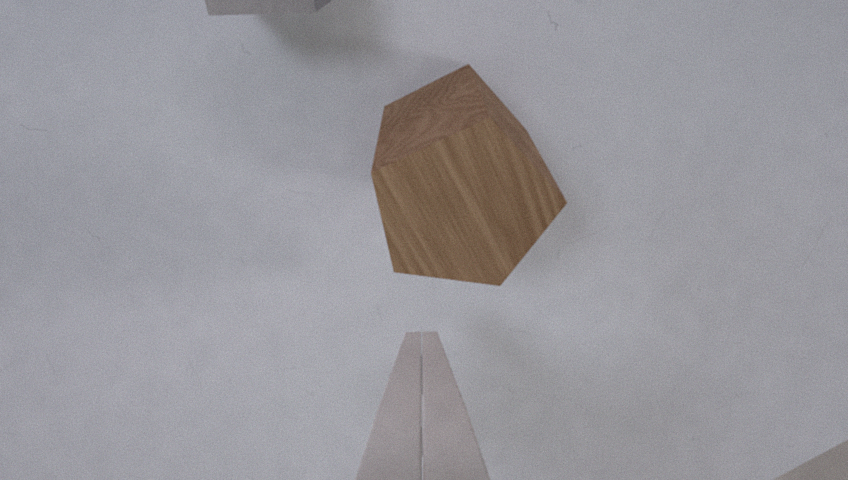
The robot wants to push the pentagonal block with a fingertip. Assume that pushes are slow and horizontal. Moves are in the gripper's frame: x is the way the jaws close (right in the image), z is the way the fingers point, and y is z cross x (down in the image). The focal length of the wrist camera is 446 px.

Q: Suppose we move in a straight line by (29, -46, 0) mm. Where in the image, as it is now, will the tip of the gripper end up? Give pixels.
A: (545, 211)

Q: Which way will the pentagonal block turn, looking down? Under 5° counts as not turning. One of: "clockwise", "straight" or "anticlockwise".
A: anticlockwise

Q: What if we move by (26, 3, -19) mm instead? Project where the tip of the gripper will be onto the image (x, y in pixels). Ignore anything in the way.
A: (521, 411)

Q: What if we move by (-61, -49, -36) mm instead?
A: (41, 309)

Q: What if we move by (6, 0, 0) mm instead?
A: (443, 348)
